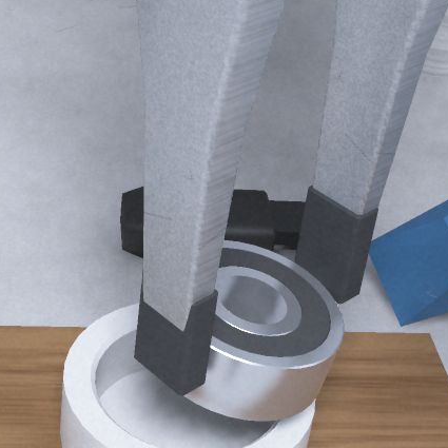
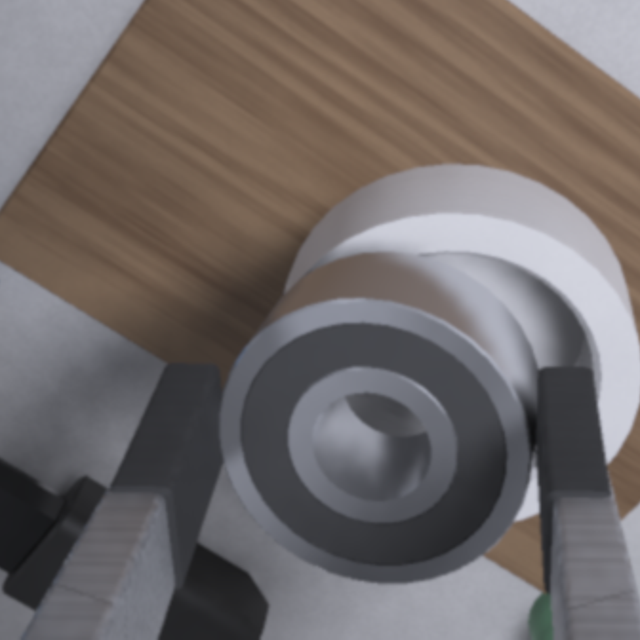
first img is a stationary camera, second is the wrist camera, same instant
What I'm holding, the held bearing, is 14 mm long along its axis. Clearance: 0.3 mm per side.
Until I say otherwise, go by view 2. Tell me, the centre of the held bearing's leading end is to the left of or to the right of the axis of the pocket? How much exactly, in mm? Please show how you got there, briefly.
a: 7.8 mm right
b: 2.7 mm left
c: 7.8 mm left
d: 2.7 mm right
Leading end at (396, 387), pocket at (453, 380)
Gap along the axis ≈ 7.0 mm
Pushed straight in, it lands at (400, 356)
Its miss has a component of 55.7 px to the left
Scale that way ≈ 7.11 px/mm
Offset = 55.7 / 7.11 = 7.8 mm
Answer: c
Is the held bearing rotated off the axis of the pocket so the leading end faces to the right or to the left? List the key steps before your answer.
Leading end at (396, 387)
10 mm back along its center line: (379, 427)
If it were straight, that would be at (389, 436)
The difference has a component of 11.0 px to the left
At about 7.97 px/mm, that's 11.0 / 7.97 = 1.4 mm
Its rear end leans asin(1.4 / 10) = 8° that way, so its leading end points to the right
Answer: right
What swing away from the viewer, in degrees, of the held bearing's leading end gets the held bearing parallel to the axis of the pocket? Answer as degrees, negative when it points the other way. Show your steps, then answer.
If it were straight, the held bearing would be seen about 37° from end-on
It's seen about 32° from end-on
Its rear end leans 37 - 32 = 5° toward the viewer, so its leading end points away from the viewer
Answer: -5
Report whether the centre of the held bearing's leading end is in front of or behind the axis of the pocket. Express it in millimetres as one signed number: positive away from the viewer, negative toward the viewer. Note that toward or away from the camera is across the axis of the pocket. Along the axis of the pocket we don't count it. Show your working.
View 2: leading end at (396, 387), pocket at (453, 380)
View 1: leading end at (231, 351), pocket at (189, 380)
Let g be the gap along the axis, d the offset away from view 2's camera, and s the offset to the right in view 2
s ≈ -7.8 mm
In view 2 it looks 1.2 mm out along the axis: 0.59 g + 0.81 d + 0.03 s = 1.2
In view 1 it looks 7.9 mm across the axis (right is positive): -0.7 d - 0.72 s = 7.9
Solving: g = 6.9 mm, d = -3.3 mm
Answer: -3.3
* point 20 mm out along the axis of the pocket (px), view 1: (199, 306)
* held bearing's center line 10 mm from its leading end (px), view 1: (245, 315)
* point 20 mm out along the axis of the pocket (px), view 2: (449, 478)
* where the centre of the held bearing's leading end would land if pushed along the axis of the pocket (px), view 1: (227, 376)
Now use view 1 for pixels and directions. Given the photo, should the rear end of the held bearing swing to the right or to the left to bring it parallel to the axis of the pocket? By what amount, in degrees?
10 degrees left
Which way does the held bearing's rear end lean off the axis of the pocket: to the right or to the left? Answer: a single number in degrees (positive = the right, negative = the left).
+10
